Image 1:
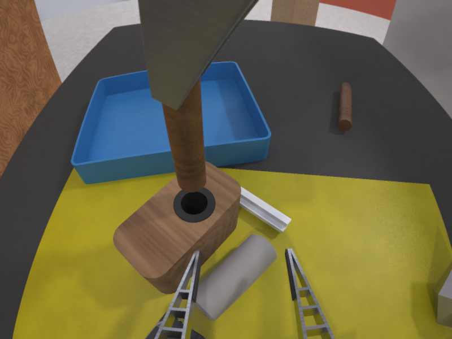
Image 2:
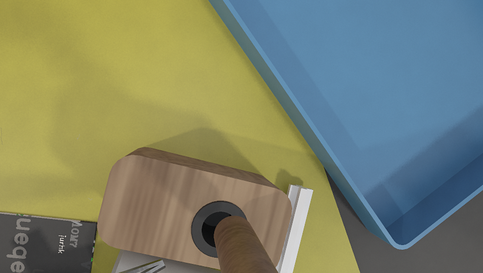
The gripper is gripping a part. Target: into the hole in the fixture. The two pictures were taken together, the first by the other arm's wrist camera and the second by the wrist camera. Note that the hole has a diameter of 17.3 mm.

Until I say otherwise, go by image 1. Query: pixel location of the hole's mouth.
(194, 202)
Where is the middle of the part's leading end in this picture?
(192, 180)
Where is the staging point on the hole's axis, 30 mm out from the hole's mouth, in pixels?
(189, 173)
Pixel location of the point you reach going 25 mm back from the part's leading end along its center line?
(187, 151)
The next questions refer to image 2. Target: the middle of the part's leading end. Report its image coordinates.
(233, 235)
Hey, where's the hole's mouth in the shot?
(220, 229)
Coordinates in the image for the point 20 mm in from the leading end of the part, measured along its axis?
(239, 250)
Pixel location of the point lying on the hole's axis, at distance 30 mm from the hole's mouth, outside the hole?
(226, 251)
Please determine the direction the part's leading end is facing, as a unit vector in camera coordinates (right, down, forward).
[-0.13, -0.05, 0.99]
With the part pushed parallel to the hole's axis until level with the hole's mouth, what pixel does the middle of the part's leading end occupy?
(229, 224)
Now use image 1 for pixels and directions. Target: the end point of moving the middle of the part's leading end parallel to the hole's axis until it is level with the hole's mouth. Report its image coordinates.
(194, 196)
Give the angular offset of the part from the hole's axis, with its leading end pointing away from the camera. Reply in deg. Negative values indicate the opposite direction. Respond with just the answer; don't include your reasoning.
0
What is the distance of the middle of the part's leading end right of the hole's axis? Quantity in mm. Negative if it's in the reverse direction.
0.9
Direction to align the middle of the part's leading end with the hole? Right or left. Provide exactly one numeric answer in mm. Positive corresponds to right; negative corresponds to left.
-0.9
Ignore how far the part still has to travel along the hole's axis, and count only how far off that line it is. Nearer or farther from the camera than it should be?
farther
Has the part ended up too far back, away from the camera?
Yes
